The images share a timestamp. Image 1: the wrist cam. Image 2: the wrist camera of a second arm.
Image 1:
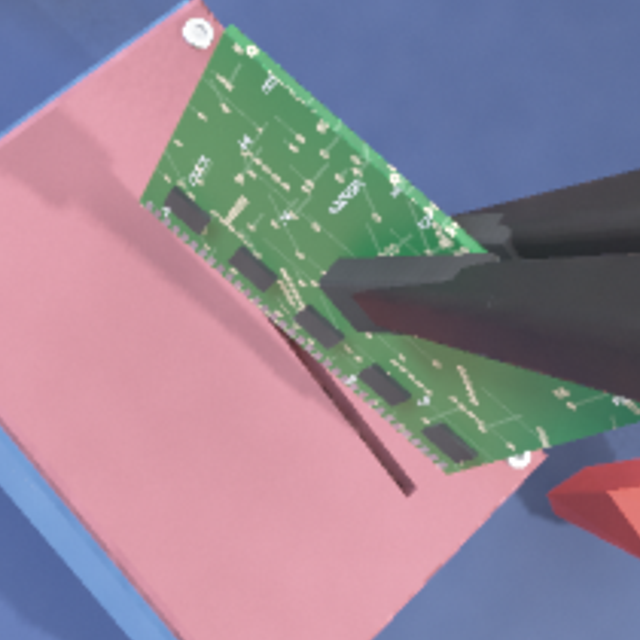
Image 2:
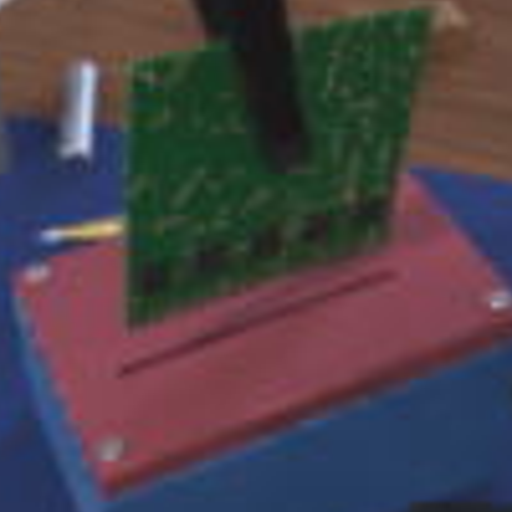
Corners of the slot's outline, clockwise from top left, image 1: (164, 186), (176, 177), (416, 487), (406, 497)
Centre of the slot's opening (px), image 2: (260, 320)
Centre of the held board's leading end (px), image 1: (295, 335)
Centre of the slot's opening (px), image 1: (293, 340)
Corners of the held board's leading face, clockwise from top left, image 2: (129, 327), (377, 246), (380, 250), (133, 332)
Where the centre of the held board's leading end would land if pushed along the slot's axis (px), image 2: (264, 311)
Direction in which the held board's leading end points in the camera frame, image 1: [-0.26, 0.26, 0.93]
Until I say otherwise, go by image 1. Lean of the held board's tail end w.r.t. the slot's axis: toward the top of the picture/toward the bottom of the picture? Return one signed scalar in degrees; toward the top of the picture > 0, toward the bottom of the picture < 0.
9
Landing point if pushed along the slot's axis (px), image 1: (277, 339)
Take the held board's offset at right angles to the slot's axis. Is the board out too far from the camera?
No
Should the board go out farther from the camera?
Yes
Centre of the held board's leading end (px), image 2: (261, 286)
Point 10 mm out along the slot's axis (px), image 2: (256, 290)
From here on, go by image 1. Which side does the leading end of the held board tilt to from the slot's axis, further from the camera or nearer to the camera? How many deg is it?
Further, 5°
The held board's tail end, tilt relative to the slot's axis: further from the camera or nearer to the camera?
Nearer
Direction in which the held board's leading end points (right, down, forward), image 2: [-0.17, 0.66, 0.73]
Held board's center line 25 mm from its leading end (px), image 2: (271, 199)
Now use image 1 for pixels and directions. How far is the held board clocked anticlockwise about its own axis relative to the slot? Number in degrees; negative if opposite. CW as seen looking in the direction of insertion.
8
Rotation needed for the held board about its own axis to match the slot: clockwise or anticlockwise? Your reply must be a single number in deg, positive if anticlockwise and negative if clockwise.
-8
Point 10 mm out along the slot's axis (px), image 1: (315, 336)
